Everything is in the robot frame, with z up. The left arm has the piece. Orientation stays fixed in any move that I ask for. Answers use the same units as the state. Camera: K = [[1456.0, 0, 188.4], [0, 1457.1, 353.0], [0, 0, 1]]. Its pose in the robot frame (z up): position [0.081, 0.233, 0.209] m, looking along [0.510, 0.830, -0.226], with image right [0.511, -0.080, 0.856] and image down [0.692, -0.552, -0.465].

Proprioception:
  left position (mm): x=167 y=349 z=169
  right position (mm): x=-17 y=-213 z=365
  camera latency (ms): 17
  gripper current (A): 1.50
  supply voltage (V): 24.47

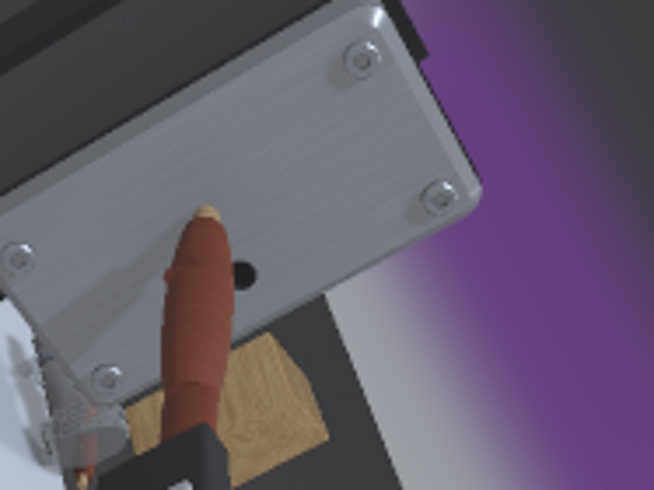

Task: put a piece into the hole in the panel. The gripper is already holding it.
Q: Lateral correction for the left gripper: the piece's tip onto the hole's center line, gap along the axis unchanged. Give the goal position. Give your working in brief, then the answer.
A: Now at x=167 y=349 z=169
Move by x=10 y=-1 z=-1
x: 167 + 10 = 177
y: 349 - 1 = 348
z: 169 - 1 = 168
So: x=177 y=348 z=168
